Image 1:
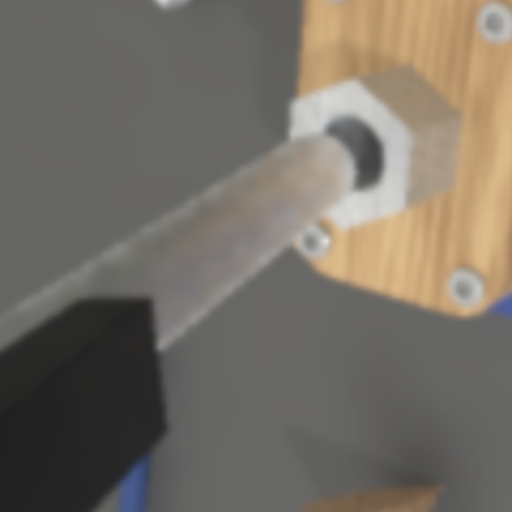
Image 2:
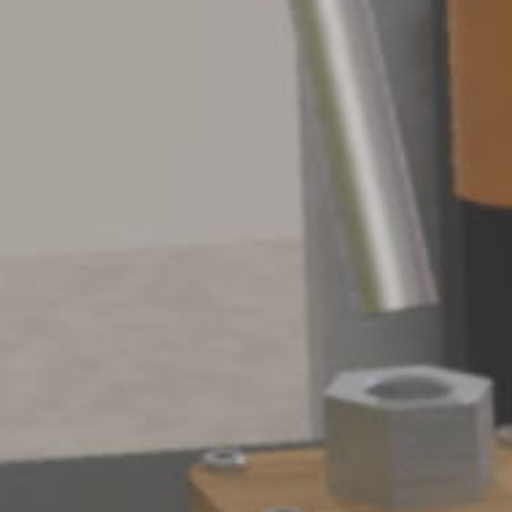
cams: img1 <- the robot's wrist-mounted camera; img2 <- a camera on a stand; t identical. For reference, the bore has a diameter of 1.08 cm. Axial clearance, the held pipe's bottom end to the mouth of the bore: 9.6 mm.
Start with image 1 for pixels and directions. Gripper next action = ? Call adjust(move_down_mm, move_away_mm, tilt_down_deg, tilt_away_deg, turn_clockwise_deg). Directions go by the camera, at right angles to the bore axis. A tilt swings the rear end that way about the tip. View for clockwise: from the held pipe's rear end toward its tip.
adjust(-0.5, 1.7, -6, 19, 0)
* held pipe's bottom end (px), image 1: (315, 171)
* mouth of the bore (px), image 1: (348, 155)
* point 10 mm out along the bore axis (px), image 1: (302, 171)
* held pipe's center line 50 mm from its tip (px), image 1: (158, 282)
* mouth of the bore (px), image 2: (407, 387)
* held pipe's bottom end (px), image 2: (396, 310)
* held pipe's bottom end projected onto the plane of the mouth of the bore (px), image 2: (399, 384)
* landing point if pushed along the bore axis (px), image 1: (359, 155)
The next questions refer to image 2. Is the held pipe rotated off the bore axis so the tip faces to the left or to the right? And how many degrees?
right, 10.4 degrees
